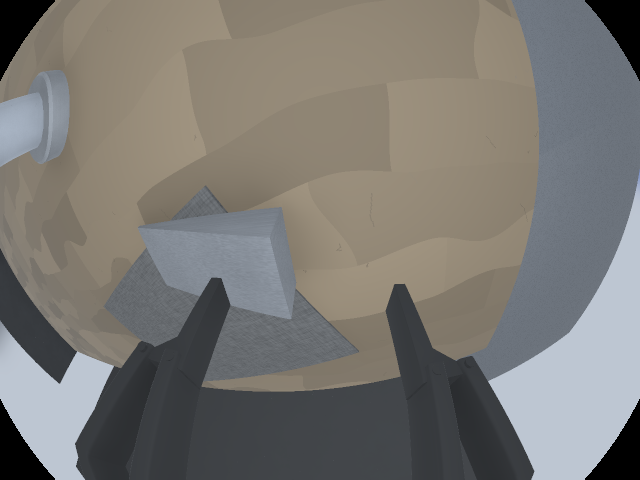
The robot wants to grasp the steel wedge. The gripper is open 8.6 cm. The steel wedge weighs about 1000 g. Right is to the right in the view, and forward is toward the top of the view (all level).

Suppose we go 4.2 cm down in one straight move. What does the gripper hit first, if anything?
The steel wedge
